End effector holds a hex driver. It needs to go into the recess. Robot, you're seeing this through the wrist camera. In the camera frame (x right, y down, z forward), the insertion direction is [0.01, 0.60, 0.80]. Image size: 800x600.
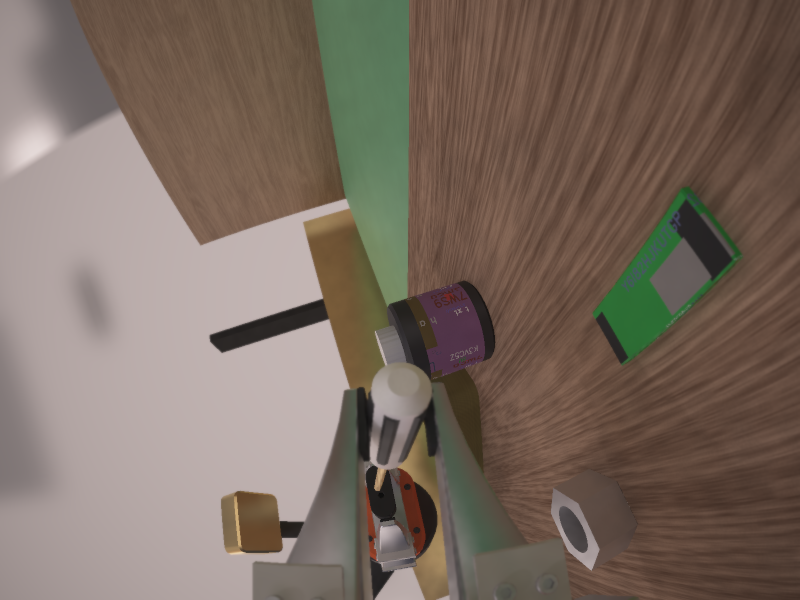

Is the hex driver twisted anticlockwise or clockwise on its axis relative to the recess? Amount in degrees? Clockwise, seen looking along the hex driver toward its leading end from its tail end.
Can't tell exactly from this view: probably between 31° clockwise and 11° anticlockwise. A closer look or another angle would help.
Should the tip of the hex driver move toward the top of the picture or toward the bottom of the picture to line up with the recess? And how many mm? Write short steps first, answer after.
Leading end at (377, 488), recess at (381, 495)
Gap along the axis ≈ 37.2 mm
Pushed straight in, it lands at (382, 499)
Its miss has a component of 4.1 px toward the bottom of the picture
Scale that way ≈ 1.75 px/mm
Offset = 4.1 / 1.75 = 2.3 mm
So: 2.3 mm up
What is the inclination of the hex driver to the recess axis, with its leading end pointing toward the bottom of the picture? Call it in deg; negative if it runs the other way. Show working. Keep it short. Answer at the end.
Leading end at (377, 488)
50 mm back along its center line: (384, 461)
If it were straight, that would be at (367, 463)
The difference has a component of 3.0 px toward the top of the picture
At about 2.82 px/mm, that's 3.0 / 2.82 = 1.1 mm
Its tail end leans asin(1.1 / 50) = 1° that way, so its leading end points toward the bottom of the picture
So: 1
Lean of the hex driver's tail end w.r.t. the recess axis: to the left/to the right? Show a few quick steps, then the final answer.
Leading end at (377, 488)
50 mm back along its center line: (384, 461)
If it were straight, that would be at (367, 463)
The difference has a component of 16.7 px to the right
At about 2.97 px/mm, that's 16.7 / 2.97 = 5.6 mm
Its tail end leans asin(5.6 / 50) = 6° that way, so its leading end points to the left
So: right
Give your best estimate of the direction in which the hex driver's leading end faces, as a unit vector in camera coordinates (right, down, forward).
[-0.10, 0.62, 0.78]
